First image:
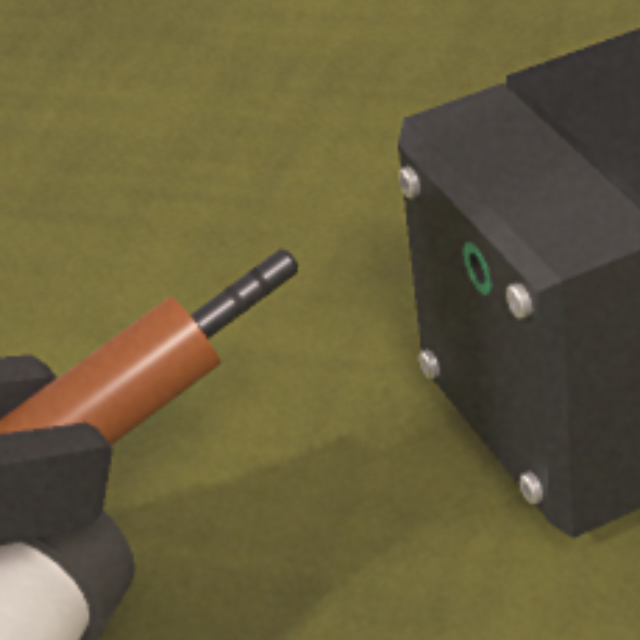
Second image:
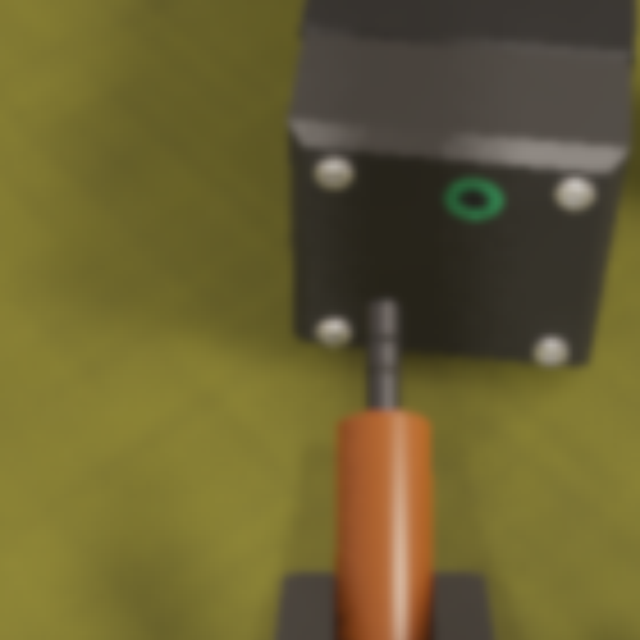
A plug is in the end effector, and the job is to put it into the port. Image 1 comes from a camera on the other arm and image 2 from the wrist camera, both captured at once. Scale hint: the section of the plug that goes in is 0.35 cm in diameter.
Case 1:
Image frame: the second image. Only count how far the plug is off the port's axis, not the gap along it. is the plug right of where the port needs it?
no
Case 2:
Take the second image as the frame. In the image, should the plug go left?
No
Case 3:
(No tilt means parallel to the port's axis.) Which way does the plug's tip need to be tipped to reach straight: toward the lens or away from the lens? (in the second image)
Away from the lens, by 15°.
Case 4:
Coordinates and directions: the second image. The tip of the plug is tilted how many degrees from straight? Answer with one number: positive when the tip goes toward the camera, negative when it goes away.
+15°
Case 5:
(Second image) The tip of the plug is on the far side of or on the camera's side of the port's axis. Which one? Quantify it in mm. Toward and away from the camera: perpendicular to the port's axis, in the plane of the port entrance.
Camera's side, 4.0 mm
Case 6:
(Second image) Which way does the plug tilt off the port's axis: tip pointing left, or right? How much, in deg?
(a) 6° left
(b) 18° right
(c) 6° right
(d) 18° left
a
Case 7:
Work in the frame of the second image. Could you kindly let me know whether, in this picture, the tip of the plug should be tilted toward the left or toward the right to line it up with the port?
The tip should be tilted toward the right.
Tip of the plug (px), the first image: (292, 258)
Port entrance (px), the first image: (477, 268)
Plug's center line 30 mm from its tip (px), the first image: (82, 413)
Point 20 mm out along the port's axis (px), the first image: (324, 328)
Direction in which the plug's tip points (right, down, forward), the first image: [0.78, -0.60, 0.19]
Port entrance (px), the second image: (473, 199)
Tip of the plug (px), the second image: (382, 302)
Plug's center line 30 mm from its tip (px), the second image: (383, 578)
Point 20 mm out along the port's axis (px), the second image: (461, 337)
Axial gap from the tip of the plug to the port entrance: 19.6 mm
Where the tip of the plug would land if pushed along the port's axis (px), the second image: (399, 167)
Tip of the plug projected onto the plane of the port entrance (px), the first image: (440, 202)
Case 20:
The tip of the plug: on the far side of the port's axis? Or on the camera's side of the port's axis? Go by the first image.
Far side
